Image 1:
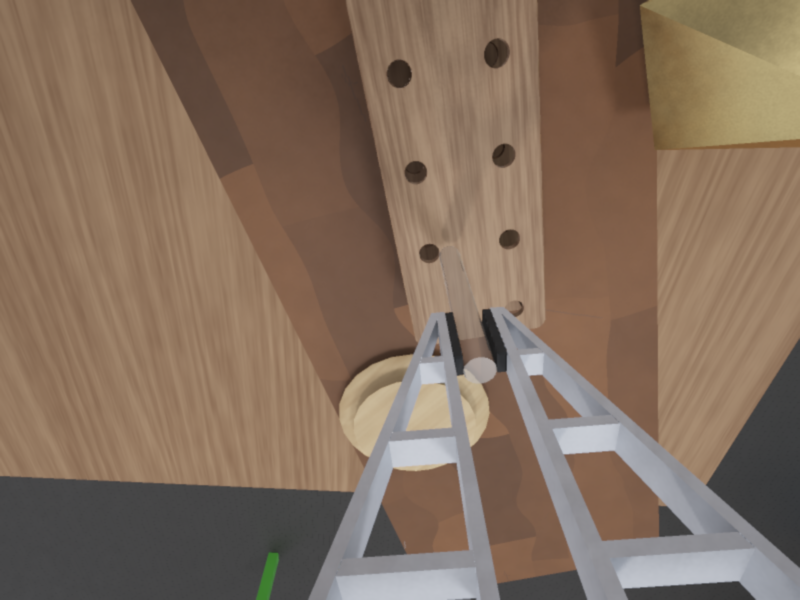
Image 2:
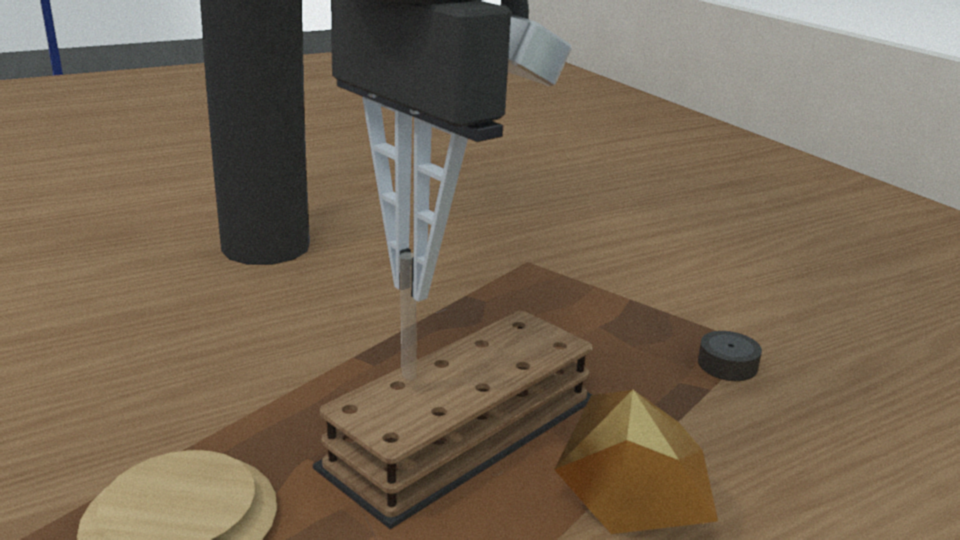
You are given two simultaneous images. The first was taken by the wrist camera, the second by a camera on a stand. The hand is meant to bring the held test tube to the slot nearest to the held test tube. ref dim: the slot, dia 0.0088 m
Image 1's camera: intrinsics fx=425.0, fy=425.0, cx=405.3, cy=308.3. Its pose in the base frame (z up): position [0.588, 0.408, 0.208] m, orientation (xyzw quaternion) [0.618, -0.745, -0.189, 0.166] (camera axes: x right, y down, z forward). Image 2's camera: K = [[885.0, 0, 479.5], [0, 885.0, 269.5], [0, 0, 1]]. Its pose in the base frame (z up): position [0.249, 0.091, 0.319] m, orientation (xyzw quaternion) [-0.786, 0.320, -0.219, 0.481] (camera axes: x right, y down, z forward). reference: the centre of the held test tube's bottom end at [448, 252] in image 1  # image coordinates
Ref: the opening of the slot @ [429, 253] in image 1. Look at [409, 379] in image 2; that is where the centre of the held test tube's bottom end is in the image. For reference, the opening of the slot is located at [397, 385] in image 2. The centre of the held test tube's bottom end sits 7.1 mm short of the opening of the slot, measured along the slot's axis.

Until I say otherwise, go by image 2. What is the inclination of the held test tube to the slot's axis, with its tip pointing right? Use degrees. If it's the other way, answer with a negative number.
1

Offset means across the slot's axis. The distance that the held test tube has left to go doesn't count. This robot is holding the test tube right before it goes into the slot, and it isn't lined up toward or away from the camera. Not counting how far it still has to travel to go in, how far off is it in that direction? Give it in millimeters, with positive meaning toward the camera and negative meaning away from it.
+4.6 mm
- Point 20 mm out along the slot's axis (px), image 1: [432, 273]
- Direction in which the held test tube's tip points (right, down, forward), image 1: [-0.02, -0.50, 0.86]
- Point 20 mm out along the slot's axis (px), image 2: [397, 355]
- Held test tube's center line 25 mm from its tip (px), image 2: [408, 340]
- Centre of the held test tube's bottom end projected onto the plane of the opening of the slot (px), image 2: [409, 390]
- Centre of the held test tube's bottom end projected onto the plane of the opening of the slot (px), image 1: [446, 246]
